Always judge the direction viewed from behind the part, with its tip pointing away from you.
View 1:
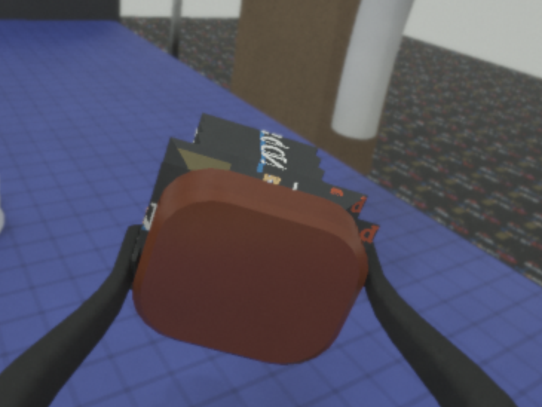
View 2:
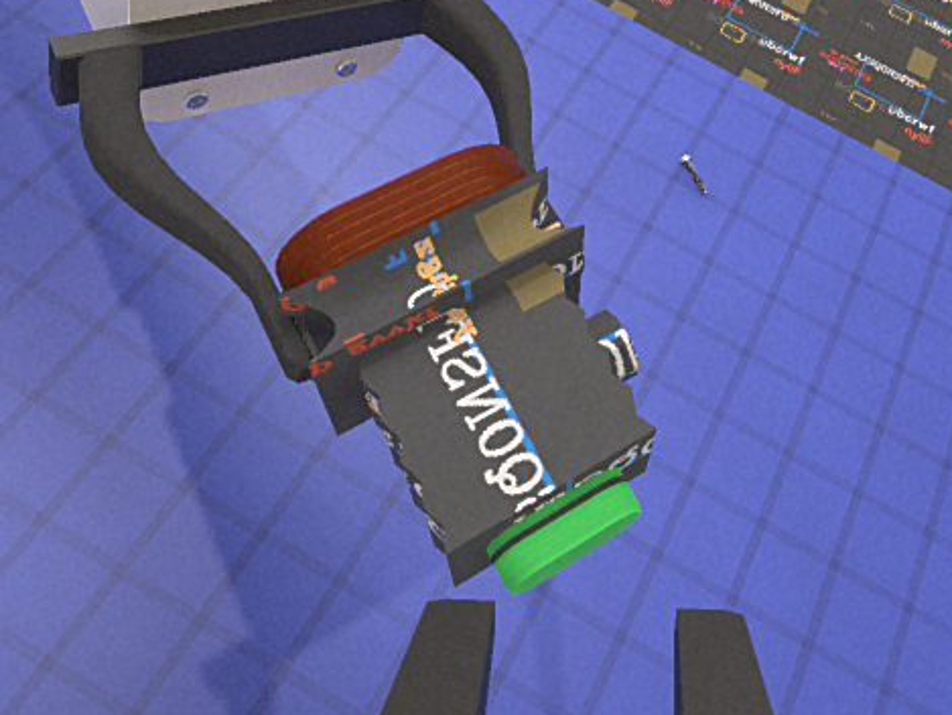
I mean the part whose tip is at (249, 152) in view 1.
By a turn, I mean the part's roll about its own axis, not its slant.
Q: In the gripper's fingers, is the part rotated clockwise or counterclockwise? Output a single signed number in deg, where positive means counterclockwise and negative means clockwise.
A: -18
